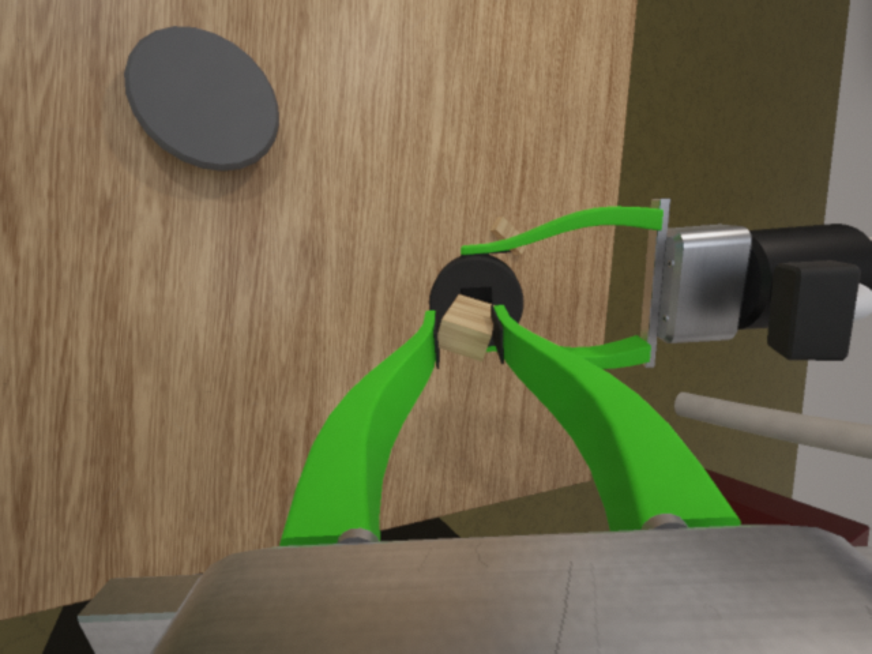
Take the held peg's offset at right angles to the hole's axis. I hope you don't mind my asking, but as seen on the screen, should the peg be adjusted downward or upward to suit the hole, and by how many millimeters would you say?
Downward, 5.9 mm
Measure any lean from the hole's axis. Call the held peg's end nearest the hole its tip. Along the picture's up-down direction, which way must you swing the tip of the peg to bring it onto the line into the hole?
Upward
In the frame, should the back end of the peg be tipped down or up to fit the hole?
down
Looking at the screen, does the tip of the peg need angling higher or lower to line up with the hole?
Higher
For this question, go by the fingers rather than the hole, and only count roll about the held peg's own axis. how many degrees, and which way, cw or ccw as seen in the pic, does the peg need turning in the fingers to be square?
20° ccw
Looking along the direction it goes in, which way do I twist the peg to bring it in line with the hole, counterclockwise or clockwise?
Twist it 20° counterclockwise.
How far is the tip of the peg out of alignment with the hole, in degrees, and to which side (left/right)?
4 degrees, right
